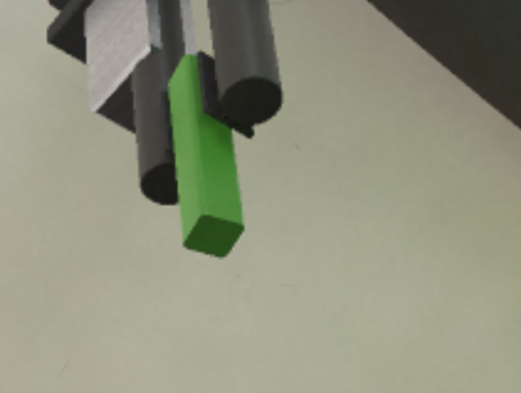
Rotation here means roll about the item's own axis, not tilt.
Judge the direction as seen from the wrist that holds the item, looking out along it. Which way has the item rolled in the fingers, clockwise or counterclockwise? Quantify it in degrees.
Clockwise, 14 deg
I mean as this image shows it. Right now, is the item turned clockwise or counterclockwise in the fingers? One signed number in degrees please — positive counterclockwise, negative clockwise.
14
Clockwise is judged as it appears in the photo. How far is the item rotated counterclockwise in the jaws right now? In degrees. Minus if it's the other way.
14
